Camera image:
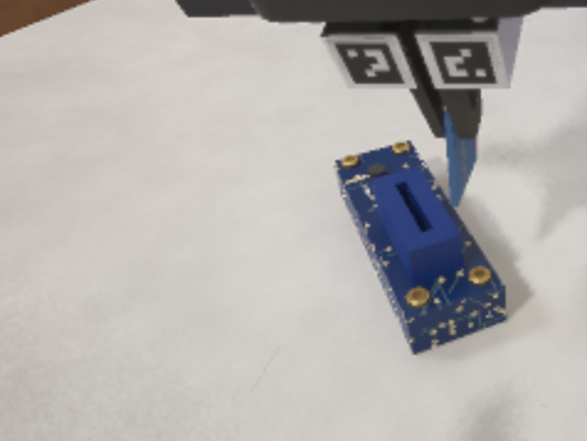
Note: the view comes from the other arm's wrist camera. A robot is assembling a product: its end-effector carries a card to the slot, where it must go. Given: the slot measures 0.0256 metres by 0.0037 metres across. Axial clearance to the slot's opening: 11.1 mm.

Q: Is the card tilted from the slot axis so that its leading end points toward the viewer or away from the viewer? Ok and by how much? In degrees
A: 0°
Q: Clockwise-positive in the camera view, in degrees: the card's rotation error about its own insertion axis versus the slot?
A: 36°
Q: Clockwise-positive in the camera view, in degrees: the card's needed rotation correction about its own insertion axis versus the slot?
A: -36°
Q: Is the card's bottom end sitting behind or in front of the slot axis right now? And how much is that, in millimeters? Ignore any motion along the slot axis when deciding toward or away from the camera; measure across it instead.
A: In front, 5.5 mm
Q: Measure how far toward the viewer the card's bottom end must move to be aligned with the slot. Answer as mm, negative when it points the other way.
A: -5.5
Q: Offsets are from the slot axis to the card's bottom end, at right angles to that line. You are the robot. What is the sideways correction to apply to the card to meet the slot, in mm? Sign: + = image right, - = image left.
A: -15.9 mm
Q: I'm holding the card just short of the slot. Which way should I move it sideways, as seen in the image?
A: Left.
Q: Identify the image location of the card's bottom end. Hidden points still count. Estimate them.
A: (464, 181)
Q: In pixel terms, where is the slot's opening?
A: (413, 205)
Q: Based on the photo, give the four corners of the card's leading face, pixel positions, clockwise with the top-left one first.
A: (470, 157), (477, 158), (458, 207), (451, 206)
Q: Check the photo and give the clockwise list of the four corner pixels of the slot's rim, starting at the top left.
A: (394, 184), (405, 181), (433, 228), (421, 232)
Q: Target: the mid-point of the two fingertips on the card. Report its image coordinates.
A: (462, 126)
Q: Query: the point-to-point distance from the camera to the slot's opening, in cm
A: 20.1 cm
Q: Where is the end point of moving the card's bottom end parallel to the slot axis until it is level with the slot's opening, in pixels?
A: (467, 210)
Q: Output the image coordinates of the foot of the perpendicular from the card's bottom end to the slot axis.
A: (408, 176)
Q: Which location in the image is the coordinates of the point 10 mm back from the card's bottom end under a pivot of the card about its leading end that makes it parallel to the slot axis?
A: (462, 152)
